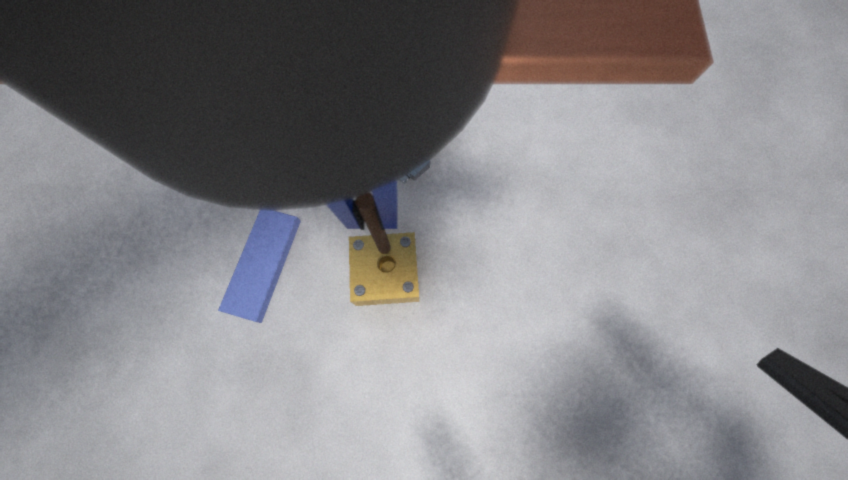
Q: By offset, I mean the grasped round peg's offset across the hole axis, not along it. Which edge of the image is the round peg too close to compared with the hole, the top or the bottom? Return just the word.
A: top
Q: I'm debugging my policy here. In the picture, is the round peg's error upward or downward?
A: Upward
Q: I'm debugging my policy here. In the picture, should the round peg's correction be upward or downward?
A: Downward
